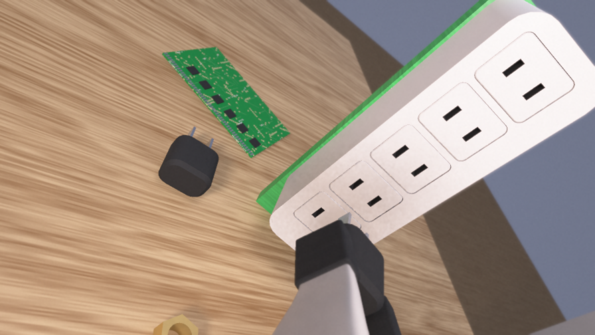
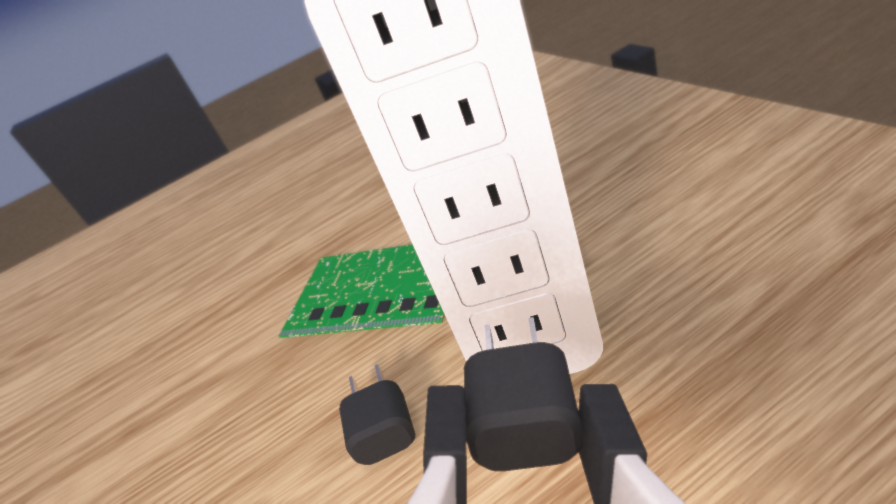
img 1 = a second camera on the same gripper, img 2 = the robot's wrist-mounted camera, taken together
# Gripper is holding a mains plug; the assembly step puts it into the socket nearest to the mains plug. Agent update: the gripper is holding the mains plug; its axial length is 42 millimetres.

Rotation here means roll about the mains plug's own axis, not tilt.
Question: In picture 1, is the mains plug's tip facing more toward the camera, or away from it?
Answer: away
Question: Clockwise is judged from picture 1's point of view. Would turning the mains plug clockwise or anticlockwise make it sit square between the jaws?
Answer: clockwise
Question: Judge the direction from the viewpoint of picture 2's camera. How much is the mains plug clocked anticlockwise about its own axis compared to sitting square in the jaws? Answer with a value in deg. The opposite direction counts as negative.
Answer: 11
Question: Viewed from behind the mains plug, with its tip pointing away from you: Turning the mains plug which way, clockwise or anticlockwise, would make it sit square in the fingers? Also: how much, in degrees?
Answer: clockwise, 11°
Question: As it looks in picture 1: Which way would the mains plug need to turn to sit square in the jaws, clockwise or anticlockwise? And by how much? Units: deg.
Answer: clockwise, 11°
